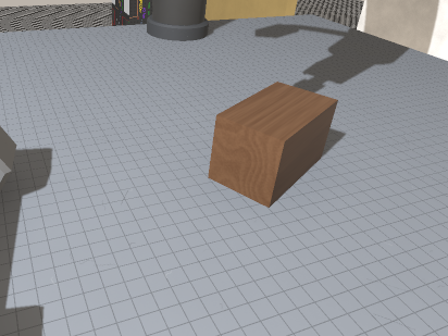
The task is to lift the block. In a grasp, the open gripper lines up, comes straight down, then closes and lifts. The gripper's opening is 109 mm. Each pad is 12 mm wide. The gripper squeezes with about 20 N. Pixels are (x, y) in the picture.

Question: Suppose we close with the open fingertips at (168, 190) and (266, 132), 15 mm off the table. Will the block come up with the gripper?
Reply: No.
